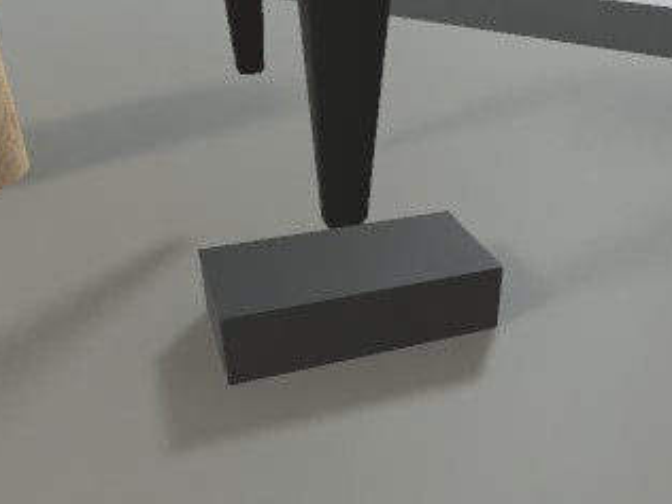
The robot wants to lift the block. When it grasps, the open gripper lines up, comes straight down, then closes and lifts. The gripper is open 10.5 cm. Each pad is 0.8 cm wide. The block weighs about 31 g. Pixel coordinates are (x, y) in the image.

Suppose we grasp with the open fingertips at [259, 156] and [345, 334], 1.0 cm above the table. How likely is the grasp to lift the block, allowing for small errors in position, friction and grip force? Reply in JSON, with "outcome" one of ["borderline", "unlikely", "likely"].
{"outcome": "likely"}
